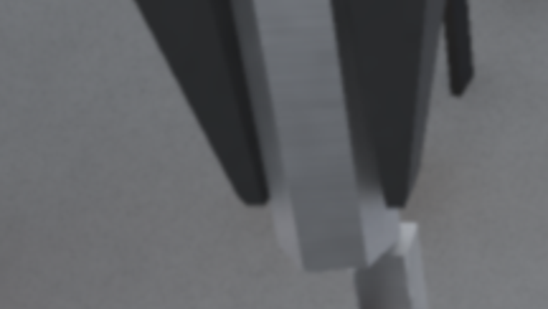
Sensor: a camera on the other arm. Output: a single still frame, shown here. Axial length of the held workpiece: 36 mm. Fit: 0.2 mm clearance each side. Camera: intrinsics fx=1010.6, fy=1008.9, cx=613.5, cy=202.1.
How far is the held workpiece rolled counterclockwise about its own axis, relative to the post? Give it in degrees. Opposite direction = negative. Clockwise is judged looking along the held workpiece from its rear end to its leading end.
10
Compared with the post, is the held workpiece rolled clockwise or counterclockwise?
Counterclockwise
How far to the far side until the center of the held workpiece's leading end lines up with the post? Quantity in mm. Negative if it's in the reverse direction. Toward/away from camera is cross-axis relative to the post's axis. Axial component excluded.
0.0
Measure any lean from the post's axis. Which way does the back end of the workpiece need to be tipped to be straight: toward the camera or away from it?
The back end needs to be tipped toward the camera.
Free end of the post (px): (383, 238)
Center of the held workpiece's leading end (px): (340, 242)
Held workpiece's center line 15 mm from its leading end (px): (320, 117)
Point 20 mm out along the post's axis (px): (358, 71)
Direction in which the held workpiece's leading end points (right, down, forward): [-0.01, 0.86, 0.51]
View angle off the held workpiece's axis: 58°
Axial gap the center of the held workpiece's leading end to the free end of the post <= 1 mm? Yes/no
Yes
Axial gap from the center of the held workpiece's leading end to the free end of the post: 0.4 mm
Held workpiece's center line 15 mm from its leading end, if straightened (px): (318, 119)
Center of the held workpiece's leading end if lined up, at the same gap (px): (382, 235)
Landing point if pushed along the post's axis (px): (341, 245)
